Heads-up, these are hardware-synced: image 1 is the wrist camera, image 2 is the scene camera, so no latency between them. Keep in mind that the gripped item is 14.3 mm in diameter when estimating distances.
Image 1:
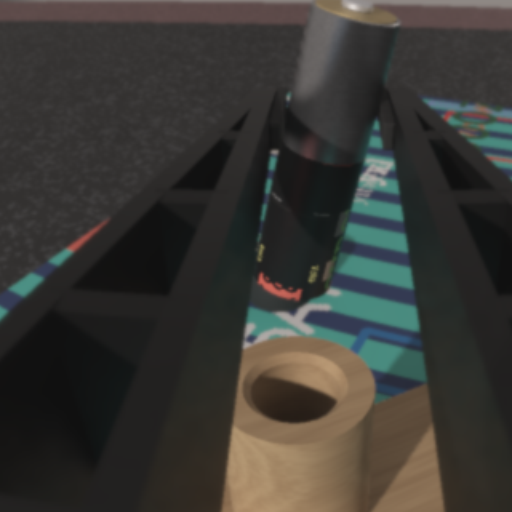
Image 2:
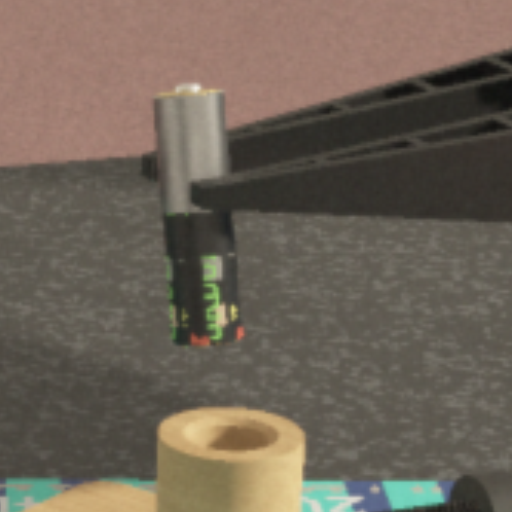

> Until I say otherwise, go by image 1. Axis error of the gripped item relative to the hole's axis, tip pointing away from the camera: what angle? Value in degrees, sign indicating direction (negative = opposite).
-0.1
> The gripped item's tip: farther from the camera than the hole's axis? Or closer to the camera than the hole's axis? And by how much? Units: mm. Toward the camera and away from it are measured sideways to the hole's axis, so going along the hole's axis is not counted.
6.7 mm farther
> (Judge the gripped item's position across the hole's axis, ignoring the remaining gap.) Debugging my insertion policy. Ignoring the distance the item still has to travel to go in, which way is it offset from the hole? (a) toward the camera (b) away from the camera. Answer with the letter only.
b
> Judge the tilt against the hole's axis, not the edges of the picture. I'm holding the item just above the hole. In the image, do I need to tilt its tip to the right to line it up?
Yes
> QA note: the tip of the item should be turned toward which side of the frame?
Right
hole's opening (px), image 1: [294, 386]
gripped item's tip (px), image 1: [291, 277]
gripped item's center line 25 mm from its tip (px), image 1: [321, 155]
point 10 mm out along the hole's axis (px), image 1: [293, 347]
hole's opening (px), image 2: [231, 433]
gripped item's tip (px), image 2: [207, 341]
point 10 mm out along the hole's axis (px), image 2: [233, 388]
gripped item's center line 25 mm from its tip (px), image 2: [197, 217]
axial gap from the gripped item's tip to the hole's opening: 21.1 mm
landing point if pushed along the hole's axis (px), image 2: [203, 438]
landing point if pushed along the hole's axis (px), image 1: [294, 362]
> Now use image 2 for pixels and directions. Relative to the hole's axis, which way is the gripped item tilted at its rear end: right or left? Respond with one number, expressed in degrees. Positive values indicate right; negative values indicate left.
-7.2
